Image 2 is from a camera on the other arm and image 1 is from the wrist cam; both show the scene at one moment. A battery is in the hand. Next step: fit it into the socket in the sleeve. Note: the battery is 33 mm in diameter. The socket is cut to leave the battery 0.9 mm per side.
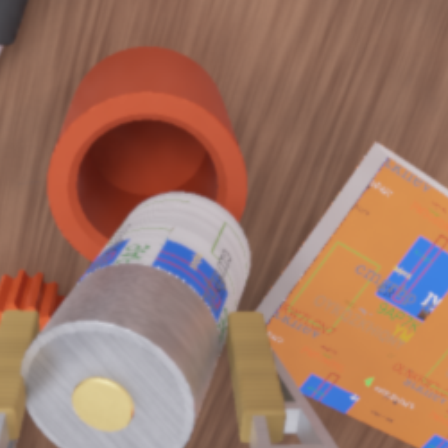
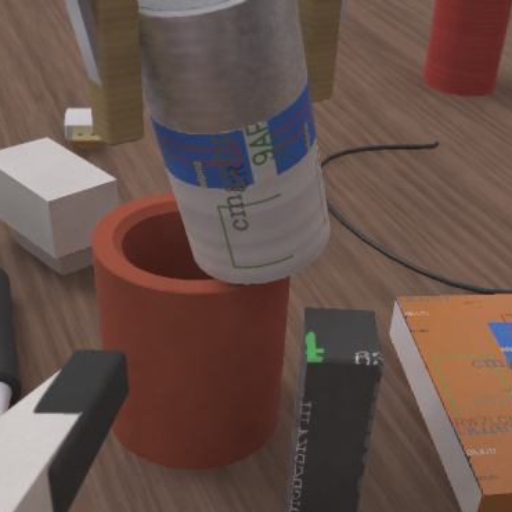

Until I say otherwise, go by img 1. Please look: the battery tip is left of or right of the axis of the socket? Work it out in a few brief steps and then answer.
Leading end at (184, 254), socket at (147, 190)
Gap along the axis ≈ 4.7 mm
Pushed straight in, it lands at (183, 246)
Its miss has a component of 33.3 px right
Scale that way ≈ 4.07 px/mm
Offset = 33.3 / 4.07 = 8.2 mm
Answer: right
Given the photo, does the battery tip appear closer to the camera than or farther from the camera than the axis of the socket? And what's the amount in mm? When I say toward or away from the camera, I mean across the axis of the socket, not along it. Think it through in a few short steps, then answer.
Img 1: leading end at (184, 254), socket at (147, 190)
Img 2: leading end at (261, 238), socket at (193, 237)
Let g be the gap along the axis, d the offset away from img 1's camera, and s the offset to the right in img 1
s ≈ 8.2 mm
In img 1 it looks 15.8 mm out along the axis: 0.38 g + 0.92 d - 0.06 s = 15.8
In img 2 it looks 0.2 mm out along the axis: 0.87 g - 0.4 d + 0.29 s = 0.2
Solving: g = 4.7 mm, d = 15.8 mm
Answer: farther, 15.8 mm
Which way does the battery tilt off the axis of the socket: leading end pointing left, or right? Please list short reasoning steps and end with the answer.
Leading end at (184, 254)
50 mm back along its center line: (122, 368)
If it were straight, that would be at (194, 377)
The difference has a component of 71.4 px left
At about 5.31 px/mm, that's 71.4 / 5.31 = 13.4 mm
Its rear end leans asin(13.4 / 50) = 16° that way, so its leading end points right
Answer: right
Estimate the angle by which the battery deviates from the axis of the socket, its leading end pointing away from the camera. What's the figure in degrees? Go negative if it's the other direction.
2
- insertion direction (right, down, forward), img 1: [0.03, -0.52, 0.86]
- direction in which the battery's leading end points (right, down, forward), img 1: [0.30, -0.48, 0.82]
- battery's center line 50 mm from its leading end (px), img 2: (213, 30)
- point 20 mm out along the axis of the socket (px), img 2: (193, 159)
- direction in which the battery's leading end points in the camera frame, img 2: [0.13, 0.64, 0.76]
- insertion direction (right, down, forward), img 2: [-0.09, 0.75, 0.65]
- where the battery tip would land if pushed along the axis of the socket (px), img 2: (260, 255)
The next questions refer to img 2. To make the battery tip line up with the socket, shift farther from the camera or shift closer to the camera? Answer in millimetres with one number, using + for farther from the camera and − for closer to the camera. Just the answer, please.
7.2
